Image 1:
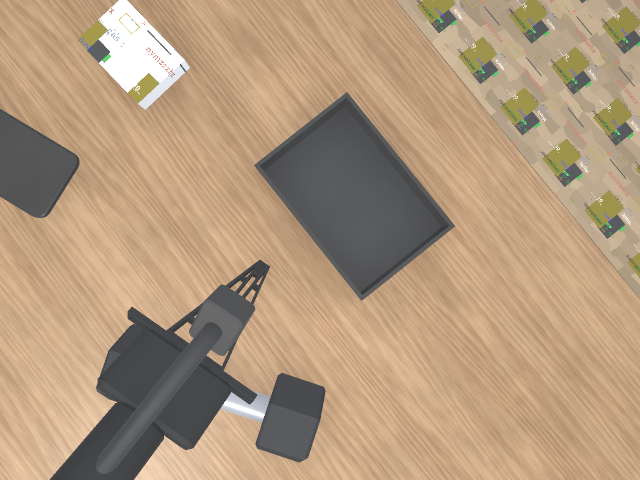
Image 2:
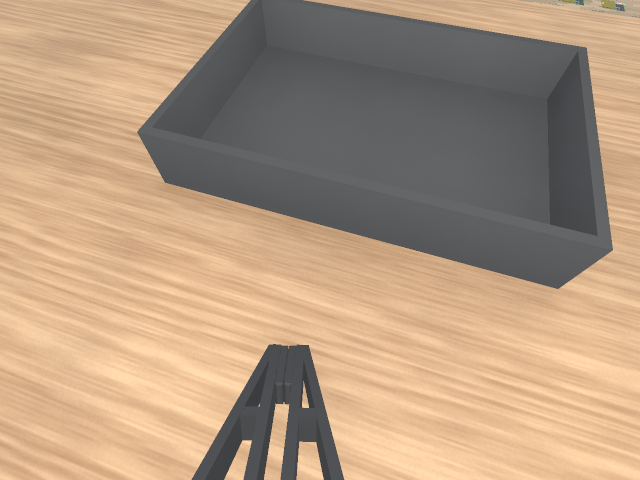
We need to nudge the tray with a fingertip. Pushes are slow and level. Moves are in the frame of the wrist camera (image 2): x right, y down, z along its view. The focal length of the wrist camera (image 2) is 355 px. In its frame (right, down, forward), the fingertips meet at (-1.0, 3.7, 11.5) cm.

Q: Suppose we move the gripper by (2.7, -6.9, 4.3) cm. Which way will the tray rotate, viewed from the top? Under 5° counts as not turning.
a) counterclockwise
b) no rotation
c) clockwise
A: b

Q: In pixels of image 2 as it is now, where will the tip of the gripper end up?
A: (358, 167)

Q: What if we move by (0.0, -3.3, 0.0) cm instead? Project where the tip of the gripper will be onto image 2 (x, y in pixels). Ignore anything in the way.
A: (289, 252)
